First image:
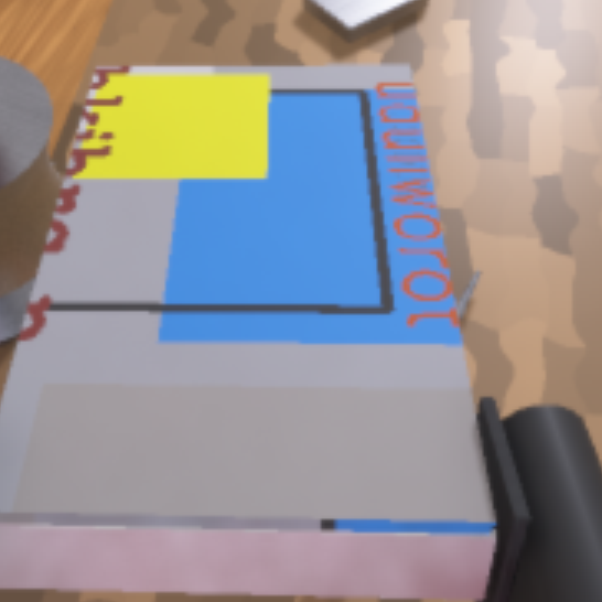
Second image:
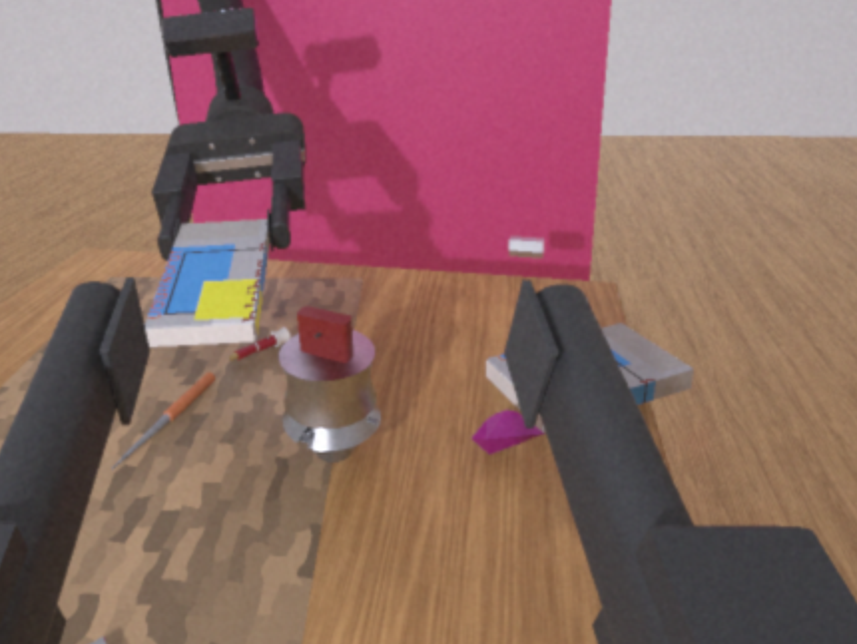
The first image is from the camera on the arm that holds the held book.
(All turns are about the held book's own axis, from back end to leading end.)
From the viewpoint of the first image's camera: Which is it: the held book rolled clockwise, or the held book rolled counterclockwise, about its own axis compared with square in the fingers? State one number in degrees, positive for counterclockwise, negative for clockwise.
2.0
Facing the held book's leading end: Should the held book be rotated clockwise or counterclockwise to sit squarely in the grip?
Counterclockwise
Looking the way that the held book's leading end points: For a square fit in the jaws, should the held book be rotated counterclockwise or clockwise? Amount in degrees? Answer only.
Clockwise, 2.0 degrees
